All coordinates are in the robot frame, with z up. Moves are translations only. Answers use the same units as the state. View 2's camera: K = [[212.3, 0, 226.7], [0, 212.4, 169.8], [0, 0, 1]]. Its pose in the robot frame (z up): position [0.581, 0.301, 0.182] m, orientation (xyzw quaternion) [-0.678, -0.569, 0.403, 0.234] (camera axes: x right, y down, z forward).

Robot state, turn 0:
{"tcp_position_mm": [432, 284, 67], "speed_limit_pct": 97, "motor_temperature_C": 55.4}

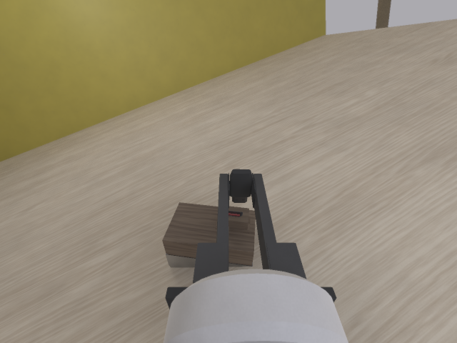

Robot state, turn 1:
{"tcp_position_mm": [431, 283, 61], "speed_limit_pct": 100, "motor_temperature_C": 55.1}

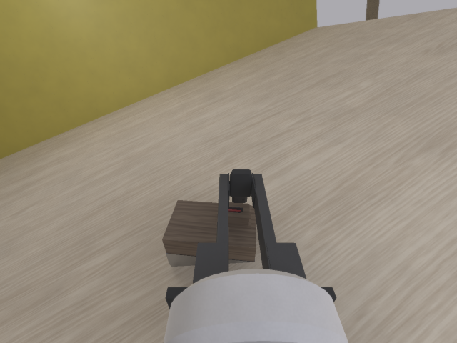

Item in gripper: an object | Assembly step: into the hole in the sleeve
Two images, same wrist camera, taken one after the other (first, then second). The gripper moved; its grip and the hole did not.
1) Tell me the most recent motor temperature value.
55.1 C

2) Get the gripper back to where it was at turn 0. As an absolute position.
[432, 284, 67]

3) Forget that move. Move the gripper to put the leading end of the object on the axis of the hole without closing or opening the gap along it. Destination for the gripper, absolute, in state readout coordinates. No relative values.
[437, 278, 62]
